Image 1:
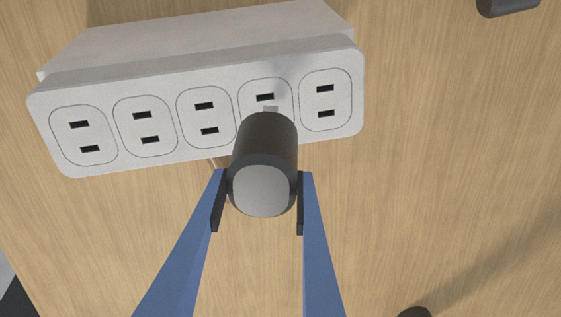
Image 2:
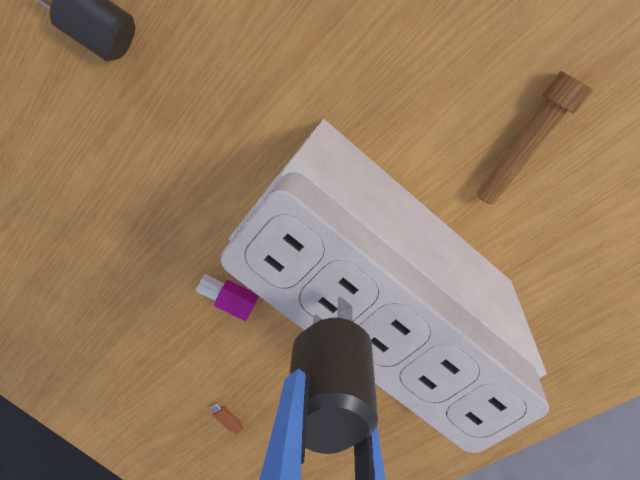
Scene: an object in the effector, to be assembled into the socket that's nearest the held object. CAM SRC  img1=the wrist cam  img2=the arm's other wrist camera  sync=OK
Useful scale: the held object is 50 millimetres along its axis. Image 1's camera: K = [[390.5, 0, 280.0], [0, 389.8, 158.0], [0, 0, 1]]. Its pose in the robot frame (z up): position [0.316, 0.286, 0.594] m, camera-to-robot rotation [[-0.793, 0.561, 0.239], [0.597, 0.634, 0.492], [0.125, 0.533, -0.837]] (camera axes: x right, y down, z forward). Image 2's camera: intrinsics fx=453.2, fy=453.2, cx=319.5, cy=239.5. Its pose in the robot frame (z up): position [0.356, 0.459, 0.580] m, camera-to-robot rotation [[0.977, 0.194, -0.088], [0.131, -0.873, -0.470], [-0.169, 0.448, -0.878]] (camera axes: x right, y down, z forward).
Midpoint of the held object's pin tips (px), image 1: [270, 120]
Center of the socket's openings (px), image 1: [266, 109]
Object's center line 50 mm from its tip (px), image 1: [261, 191]
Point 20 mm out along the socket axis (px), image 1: [271, 130]
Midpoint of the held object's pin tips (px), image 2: [332, 310]
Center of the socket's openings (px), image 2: [338, 295]
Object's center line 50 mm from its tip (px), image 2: [330, 430]
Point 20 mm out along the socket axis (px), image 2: [330, 327]
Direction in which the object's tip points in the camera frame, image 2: [0.04, -0.54, 0.84]
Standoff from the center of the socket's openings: 10.6 mm
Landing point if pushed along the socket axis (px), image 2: [336, 294]
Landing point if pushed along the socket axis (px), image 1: [268, 109]
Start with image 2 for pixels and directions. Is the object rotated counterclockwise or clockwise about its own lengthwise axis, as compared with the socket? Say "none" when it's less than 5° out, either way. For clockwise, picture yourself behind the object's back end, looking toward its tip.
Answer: Clockwise
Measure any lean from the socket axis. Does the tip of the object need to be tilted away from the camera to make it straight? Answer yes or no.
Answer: yes
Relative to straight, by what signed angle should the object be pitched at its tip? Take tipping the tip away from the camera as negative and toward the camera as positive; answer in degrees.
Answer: -5°
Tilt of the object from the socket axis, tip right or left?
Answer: Left
